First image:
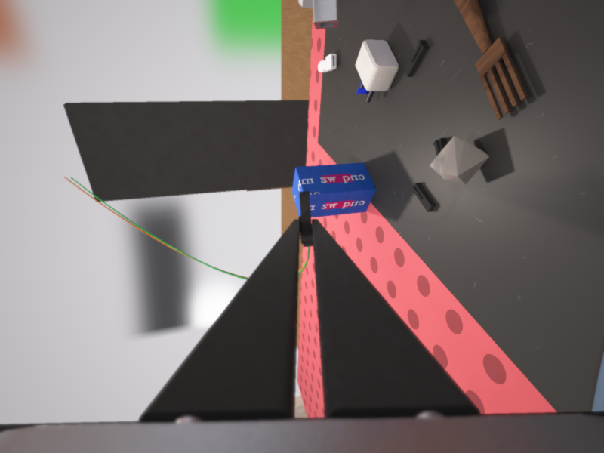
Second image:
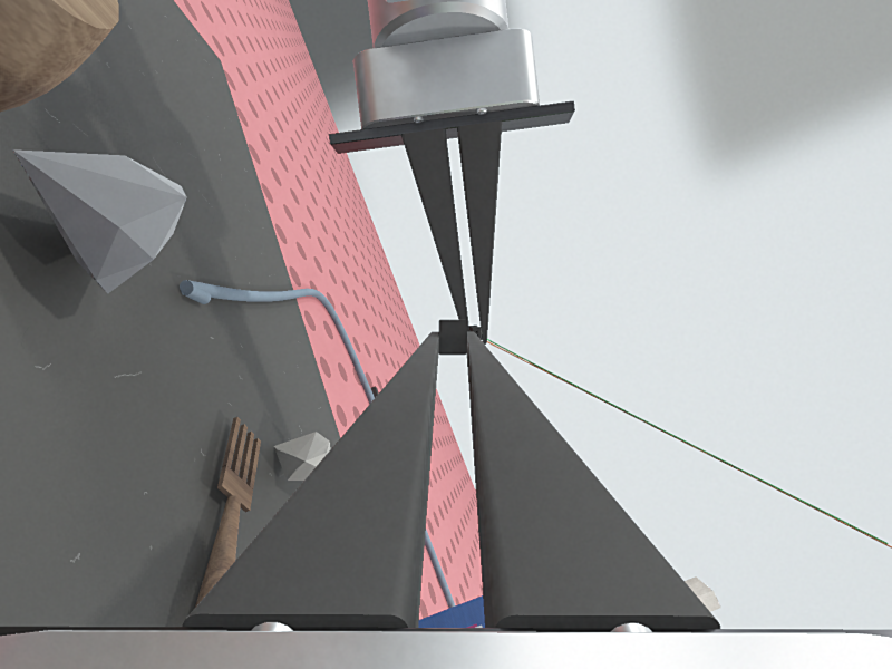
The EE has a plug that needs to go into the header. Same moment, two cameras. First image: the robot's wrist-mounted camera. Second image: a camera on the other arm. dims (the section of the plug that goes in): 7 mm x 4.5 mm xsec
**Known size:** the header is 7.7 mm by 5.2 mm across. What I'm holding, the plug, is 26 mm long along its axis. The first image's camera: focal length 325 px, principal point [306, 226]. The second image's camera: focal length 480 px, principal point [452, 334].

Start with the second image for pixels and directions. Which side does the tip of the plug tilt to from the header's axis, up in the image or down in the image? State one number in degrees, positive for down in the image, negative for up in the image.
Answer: 0
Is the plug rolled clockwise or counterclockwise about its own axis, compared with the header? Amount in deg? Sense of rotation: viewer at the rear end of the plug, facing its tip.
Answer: clockwise, 6°
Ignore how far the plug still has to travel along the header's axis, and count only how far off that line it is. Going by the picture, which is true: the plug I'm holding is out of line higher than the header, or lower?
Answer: lower
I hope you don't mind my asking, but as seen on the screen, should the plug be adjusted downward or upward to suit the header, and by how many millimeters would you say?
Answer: Upward, 1.2 mm
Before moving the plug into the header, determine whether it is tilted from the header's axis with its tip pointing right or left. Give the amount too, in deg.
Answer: right, 2°
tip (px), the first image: [304, 192]
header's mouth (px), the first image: [326, 24]
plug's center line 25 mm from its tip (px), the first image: [308, 241]
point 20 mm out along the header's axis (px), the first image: [327, 80]
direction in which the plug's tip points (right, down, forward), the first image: [-0.09, -0.94, -0.32]
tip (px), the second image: [477, 333]
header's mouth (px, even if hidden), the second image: [452, 335]
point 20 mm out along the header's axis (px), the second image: [452, 333]
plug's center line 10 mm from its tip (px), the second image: [475, 333]
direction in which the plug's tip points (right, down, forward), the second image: [0.04, 0.03, -1.00]
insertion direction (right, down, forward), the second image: [0.00, 0.03, -1.00]
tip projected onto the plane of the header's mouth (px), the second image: [486, 338]
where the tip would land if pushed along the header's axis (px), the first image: [295, 28]
